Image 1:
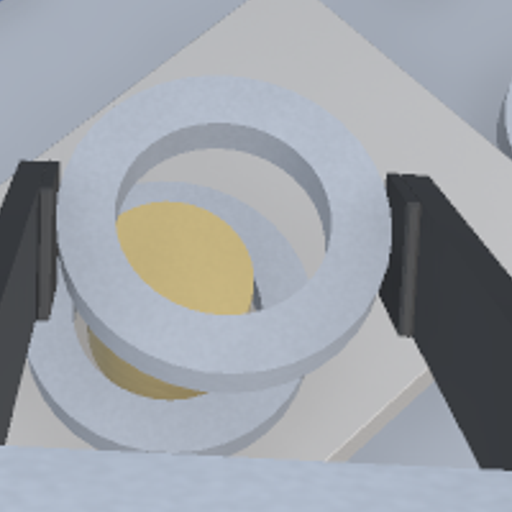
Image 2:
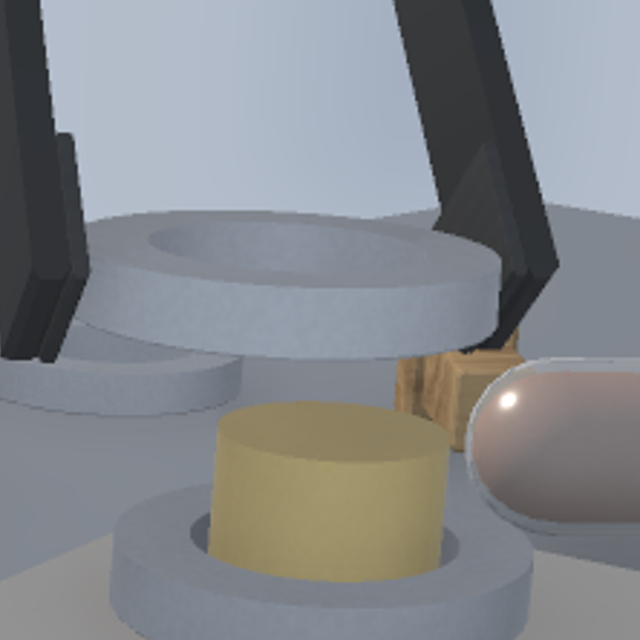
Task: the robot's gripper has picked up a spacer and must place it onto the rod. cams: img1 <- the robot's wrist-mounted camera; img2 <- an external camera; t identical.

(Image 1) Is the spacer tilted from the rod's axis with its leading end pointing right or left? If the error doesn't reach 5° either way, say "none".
none

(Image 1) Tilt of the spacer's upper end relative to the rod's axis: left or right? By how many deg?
Right, 1°

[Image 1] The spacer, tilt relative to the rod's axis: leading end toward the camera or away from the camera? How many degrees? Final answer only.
0°
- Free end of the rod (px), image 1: (168, 276)
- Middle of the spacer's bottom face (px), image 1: (219, 239)
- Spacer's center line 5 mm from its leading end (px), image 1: (222, 219)
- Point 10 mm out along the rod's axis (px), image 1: (170, 240)
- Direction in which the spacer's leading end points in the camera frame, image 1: [0.04, 0.54, 0.84]
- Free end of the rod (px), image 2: (334, 430)
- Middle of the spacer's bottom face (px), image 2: (283, 313)
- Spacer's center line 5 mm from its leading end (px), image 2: (287, 258)
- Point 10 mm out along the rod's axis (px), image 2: (343, 324)
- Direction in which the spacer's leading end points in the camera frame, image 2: [-0.08, 0.99, 0.10]
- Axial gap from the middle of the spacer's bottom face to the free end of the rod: 11.0 mm
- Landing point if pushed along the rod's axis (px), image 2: (274, 431)
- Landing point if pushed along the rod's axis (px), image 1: (214, 278)
